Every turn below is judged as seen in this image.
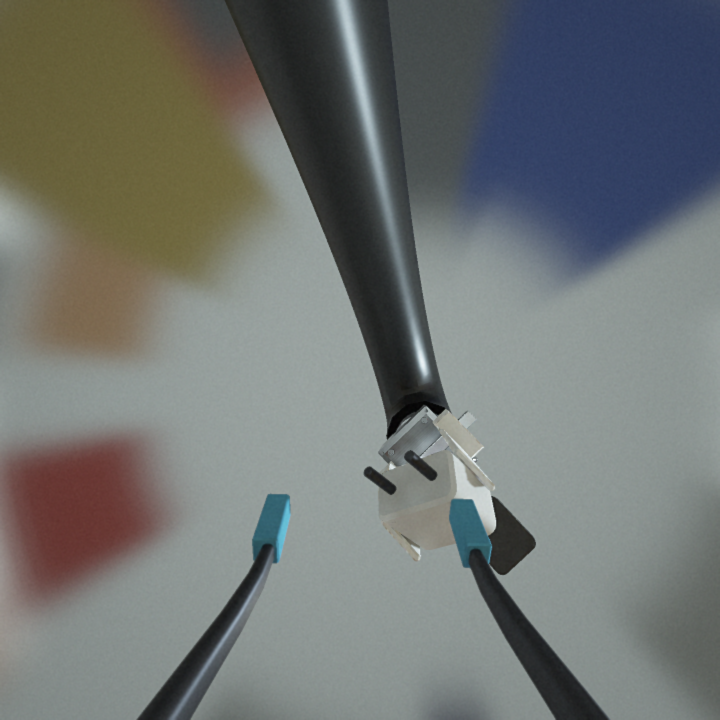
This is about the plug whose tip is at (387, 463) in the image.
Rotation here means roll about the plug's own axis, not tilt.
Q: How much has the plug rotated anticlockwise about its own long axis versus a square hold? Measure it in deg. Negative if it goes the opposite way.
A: -29
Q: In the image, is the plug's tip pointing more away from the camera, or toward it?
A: toward
